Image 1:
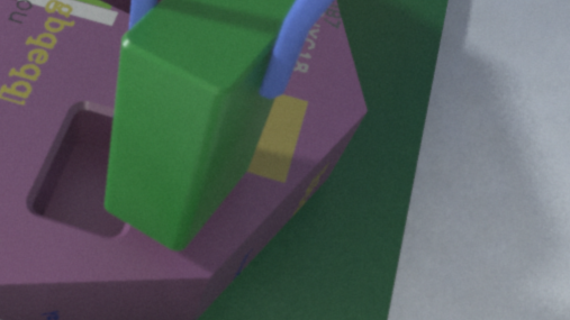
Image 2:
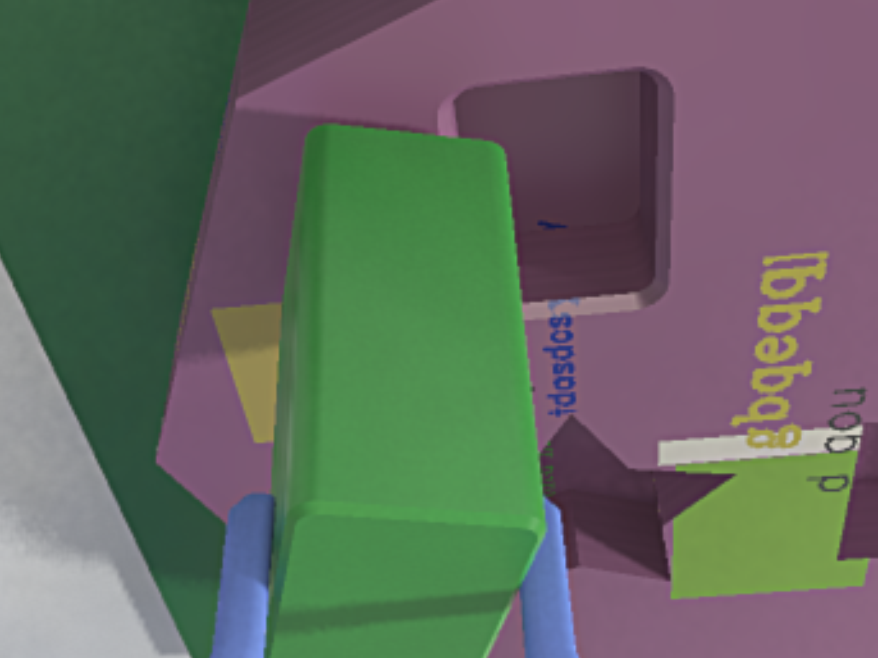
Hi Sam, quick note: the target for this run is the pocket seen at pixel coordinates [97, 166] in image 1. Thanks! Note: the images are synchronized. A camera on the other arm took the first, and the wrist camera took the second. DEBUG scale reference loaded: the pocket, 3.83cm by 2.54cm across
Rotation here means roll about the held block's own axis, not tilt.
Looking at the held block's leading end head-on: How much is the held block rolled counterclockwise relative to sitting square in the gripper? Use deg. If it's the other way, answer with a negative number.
9
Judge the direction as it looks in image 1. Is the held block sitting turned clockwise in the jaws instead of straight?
Yes
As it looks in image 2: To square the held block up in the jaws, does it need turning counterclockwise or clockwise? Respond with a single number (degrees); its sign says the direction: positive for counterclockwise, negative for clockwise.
9
